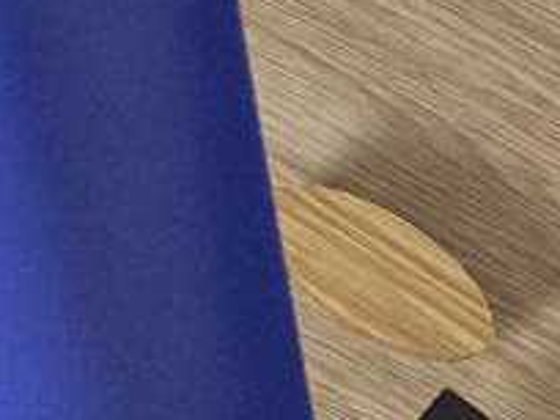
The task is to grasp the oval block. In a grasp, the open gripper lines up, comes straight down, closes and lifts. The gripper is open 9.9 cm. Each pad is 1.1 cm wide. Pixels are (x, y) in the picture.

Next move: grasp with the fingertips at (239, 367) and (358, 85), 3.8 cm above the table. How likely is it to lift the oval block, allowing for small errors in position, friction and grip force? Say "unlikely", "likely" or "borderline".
borderline
